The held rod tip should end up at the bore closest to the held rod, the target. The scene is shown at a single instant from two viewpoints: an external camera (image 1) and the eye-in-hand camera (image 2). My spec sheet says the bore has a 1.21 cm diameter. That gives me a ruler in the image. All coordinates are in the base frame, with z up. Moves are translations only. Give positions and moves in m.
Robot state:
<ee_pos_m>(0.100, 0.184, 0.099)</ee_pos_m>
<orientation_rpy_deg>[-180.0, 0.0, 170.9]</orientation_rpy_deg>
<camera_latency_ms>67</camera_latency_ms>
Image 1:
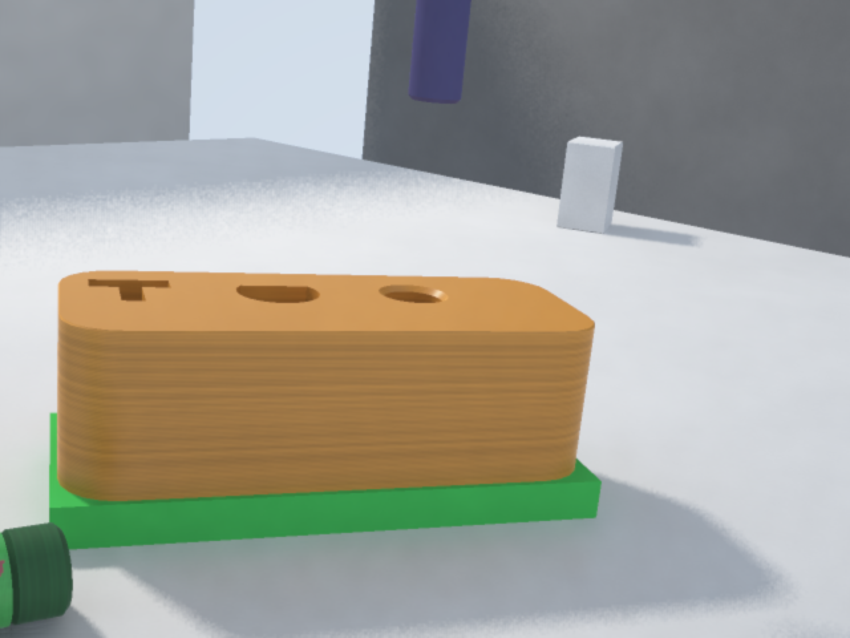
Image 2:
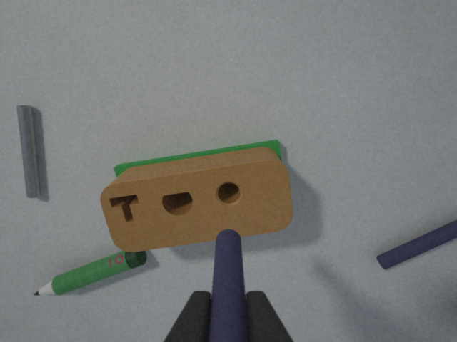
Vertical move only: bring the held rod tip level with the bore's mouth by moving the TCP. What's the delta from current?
(0.000, 0.000, -0.040)
